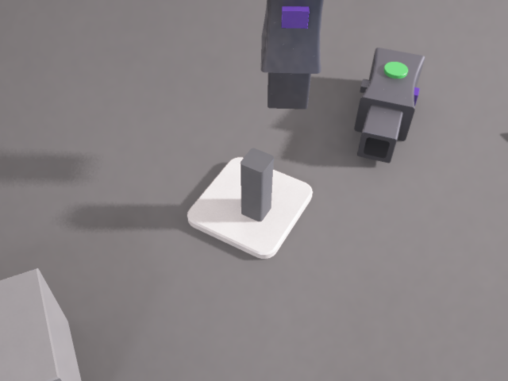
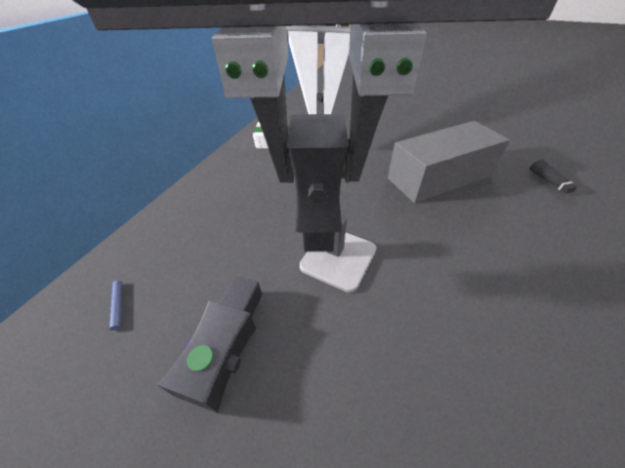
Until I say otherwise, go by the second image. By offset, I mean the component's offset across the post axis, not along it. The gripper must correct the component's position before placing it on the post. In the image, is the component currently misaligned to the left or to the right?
To the left
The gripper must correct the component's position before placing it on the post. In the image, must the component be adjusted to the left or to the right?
To the right
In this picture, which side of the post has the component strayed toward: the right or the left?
It has strayed toward the left.
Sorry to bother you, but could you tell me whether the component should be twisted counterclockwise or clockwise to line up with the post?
Clockwise
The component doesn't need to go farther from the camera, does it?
Yes, it does.
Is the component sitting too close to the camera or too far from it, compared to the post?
Too close
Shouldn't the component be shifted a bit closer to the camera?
No
